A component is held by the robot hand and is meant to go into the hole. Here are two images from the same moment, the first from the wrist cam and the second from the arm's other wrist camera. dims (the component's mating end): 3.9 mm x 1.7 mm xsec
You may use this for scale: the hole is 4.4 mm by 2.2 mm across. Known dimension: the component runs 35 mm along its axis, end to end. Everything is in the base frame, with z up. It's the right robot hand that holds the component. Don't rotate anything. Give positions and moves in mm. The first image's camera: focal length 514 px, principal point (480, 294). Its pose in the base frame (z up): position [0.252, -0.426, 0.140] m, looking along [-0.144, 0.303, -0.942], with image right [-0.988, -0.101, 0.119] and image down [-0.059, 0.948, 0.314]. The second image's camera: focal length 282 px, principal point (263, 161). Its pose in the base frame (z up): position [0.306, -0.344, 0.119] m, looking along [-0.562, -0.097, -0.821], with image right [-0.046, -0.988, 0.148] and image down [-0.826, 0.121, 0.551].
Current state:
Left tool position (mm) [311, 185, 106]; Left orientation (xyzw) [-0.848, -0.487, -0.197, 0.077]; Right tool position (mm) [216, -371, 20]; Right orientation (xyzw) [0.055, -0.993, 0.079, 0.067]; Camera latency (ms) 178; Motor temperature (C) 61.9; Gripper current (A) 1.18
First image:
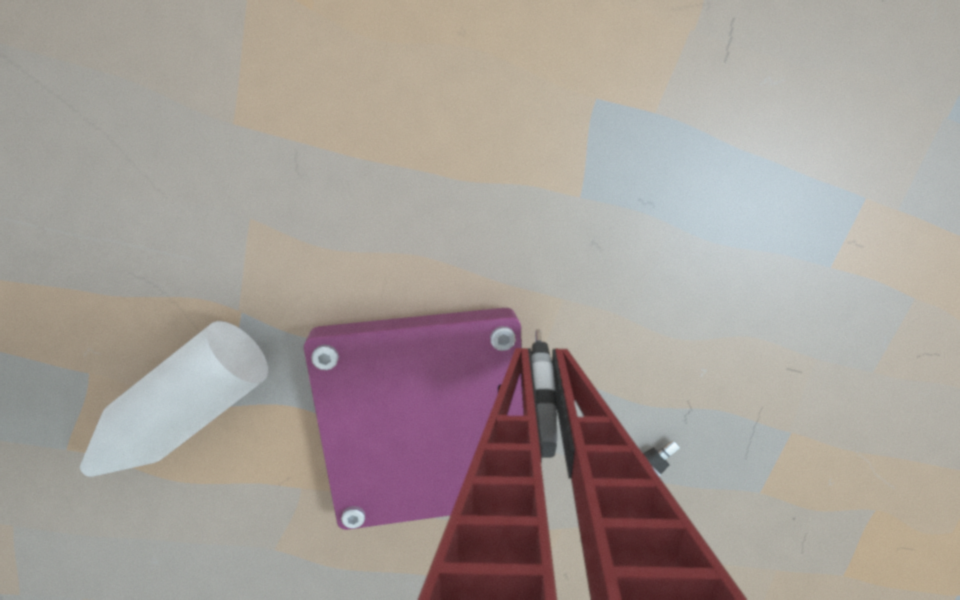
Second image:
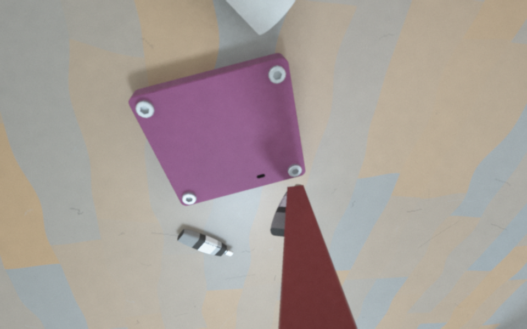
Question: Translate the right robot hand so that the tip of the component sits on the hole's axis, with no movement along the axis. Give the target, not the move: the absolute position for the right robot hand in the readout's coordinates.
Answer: [224, -352, 20]
